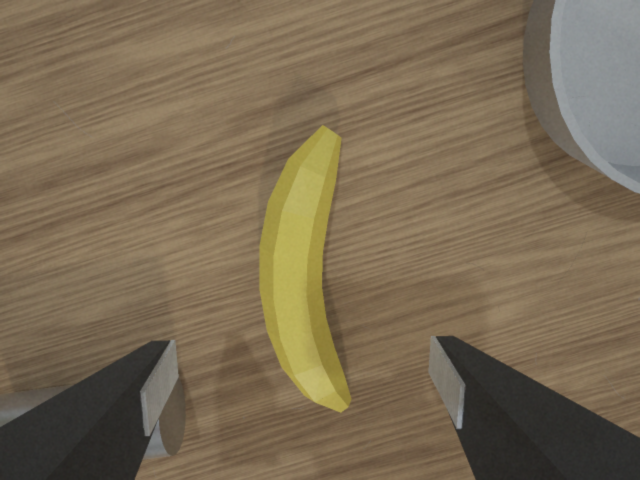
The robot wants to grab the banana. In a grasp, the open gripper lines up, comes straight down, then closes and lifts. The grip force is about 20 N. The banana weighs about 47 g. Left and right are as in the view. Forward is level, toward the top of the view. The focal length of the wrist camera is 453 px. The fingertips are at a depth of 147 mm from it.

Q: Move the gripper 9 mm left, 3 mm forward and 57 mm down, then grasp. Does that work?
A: Yes.
